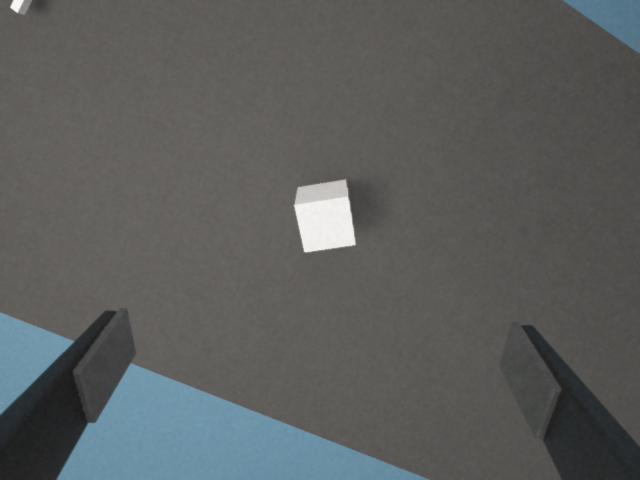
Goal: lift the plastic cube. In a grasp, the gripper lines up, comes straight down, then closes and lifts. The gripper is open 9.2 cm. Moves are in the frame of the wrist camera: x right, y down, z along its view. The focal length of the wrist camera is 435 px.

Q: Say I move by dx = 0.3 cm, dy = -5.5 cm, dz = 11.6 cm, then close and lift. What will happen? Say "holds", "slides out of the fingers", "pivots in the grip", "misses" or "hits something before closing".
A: slides out of the fingers

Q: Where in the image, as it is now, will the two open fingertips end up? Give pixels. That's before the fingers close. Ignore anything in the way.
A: (236, 176) and (415, 182)

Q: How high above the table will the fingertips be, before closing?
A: 1.5 cm

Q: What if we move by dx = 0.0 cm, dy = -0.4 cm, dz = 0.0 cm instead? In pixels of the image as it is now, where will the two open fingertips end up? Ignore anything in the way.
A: (132, 316) and (504, 329)

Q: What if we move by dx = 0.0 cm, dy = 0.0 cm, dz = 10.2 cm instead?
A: (223, 286) and (414, 293)

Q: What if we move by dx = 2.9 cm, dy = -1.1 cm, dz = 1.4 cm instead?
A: (258, 280) and (588, 291)

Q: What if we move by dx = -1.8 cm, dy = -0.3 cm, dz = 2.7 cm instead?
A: (112, 303) and (409, 313)

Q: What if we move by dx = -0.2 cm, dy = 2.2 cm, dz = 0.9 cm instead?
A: (140, 406) and (481, 418)

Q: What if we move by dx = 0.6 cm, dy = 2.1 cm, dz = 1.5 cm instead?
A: (177, 392) and (502, 404)
